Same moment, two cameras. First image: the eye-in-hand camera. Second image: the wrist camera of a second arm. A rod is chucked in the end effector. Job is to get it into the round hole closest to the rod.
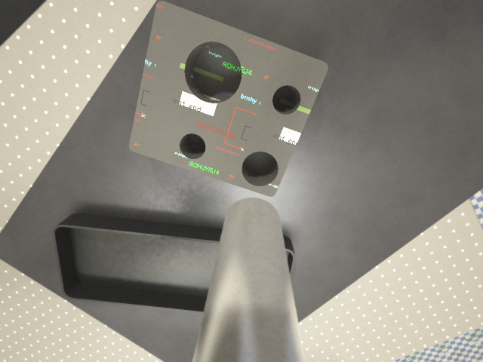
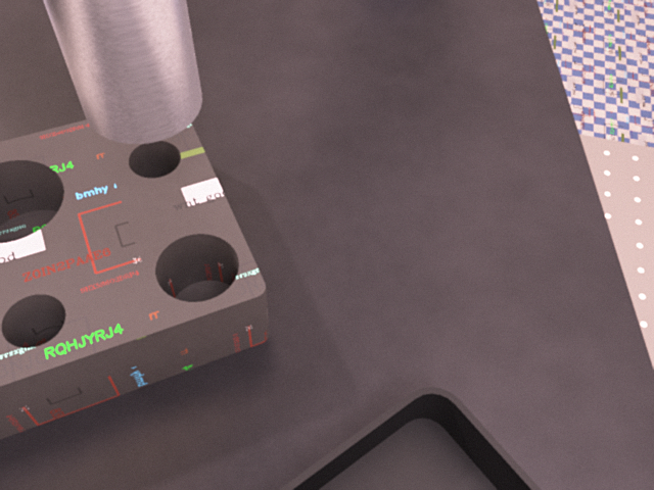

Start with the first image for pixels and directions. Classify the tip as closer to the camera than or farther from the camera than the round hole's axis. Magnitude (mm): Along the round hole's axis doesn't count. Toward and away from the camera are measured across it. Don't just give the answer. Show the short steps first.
The first image: tip at (252, 222), round hole at (260, 169)
The second image: tip at (144, 102), round hole at (197, 266)
Let g be the gap along the axis, d the offset away from the first image's camera, and s the offset to the right in the first image
s ≈ -6.7 mm
In the first image it looks 28.9 mm out along the axis: 0.31 g + 0.95 d + 0.05 s = 28.9
In the second image it looks 45.4 mm out along the axis: 0.58 g - 0.71 d + 0.41 s = 45.4
Solving: g = 86.2 mm, d = 2.6 mm
Answer: 2.6 mm farther
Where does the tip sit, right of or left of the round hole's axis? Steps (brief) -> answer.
Tip at (252, 222), round hole at (260, 169)
Gap along the axis ≈ 86.7 mm
Pushed straight in, it lands at (252, 172)
Its miss has a component of 7.9 px left
Scale that way ≈ 1.18 px/mm
Offset = 7.9 / 1.18 = 6.7 mm
Answer: left
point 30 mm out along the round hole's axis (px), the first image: (261, 181)
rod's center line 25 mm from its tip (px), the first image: (251, 249)
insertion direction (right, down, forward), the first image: [0.04, -0.35, 0.94]
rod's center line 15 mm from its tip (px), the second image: (132, 56)
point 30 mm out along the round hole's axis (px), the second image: (186, 216)
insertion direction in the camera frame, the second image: [-0.03, 0.59, 0.81]
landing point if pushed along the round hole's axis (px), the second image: (187, 281)
